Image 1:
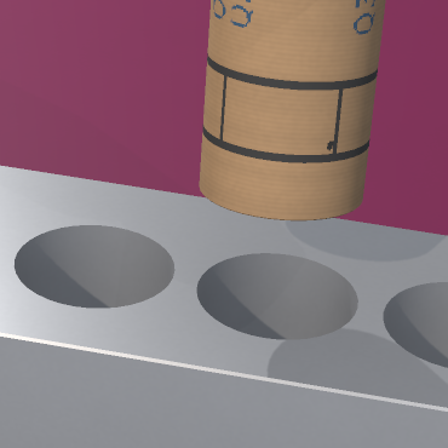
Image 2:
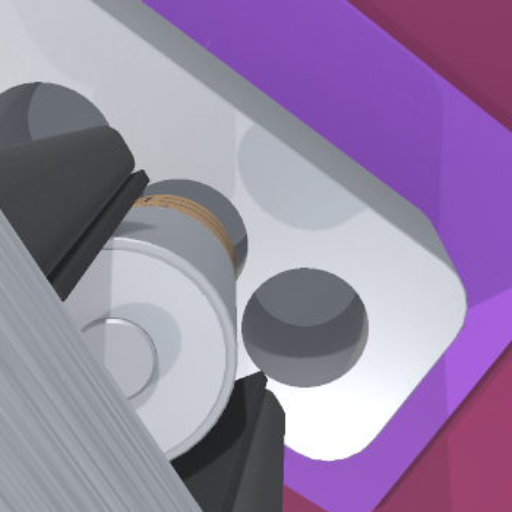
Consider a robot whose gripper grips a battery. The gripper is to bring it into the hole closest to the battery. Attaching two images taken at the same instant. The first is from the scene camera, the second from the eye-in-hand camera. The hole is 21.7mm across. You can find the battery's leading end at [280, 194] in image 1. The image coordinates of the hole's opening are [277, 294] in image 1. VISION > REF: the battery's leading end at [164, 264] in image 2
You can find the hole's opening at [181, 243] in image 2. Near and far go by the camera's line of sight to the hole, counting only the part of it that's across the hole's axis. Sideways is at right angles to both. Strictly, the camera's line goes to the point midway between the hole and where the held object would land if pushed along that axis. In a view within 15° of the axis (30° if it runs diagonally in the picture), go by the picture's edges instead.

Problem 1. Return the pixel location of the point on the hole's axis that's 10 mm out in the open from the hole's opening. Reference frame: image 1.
[284, 229]

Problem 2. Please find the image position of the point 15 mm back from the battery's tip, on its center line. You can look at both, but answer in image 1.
[291, 77]

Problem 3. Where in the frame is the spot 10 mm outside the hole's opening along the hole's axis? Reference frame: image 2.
[174, 259]

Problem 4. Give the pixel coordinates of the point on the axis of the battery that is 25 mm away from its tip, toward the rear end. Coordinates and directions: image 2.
[152, 286]

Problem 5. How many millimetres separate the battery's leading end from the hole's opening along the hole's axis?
15.0 mm

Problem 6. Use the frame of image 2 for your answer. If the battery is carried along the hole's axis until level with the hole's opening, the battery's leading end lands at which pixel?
[176, 240]

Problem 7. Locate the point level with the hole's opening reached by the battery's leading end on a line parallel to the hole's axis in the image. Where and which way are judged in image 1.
[270, 293]

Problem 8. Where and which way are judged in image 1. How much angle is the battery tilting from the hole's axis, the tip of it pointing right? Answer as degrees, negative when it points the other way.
0.9

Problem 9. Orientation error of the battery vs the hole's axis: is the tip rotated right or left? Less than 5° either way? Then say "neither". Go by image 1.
neither

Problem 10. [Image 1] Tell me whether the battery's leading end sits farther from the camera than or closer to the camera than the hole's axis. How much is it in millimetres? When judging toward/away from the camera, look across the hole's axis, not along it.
0.1 mm farther

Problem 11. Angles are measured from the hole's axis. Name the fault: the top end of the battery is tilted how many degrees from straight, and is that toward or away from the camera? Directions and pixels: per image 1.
9.2 degrees away from the camera

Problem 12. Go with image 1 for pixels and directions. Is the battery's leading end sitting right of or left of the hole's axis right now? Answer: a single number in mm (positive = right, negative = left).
-1.0

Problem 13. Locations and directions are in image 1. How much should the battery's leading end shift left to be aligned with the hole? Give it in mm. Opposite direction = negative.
-1.0

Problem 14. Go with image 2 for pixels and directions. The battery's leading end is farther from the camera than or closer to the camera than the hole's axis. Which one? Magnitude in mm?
0.2 mm closer

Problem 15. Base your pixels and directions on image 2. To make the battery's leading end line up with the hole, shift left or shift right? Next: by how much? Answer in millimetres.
0.9 mm right
